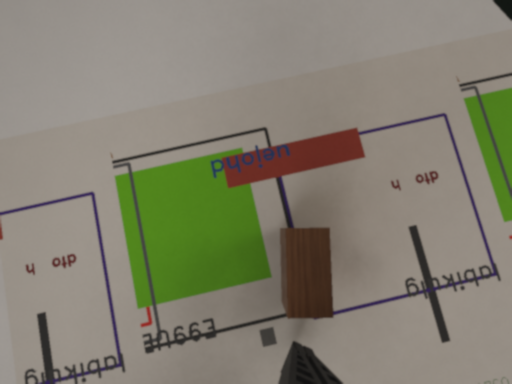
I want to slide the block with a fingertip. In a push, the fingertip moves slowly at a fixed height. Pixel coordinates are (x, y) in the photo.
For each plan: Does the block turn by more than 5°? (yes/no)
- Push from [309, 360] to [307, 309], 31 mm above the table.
no
